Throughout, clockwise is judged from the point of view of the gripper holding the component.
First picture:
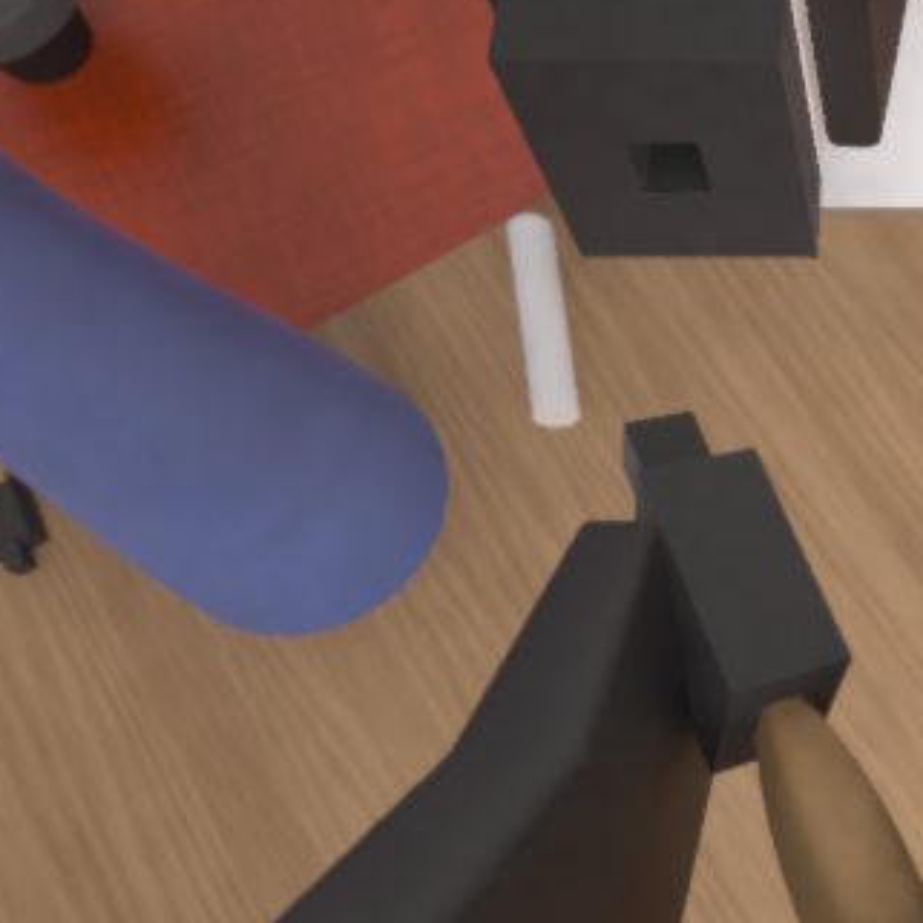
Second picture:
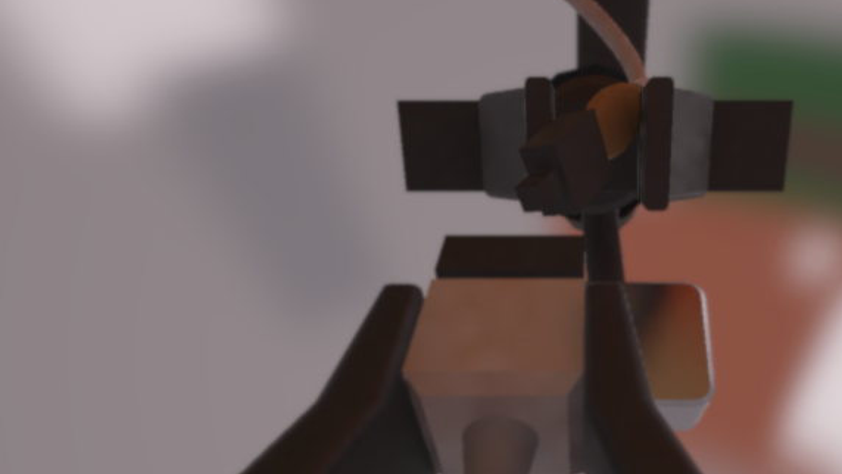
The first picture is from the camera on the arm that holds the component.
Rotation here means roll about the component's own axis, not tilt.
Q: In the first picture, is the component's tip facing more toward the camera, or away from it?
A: away
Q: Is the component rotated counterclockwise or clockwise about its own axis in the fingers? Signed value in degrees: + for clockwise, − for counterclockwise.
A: +18
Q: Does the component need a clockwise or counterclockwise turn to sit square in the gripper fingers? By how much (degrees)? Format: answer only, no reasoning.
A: counterclockwise, 18 degrees
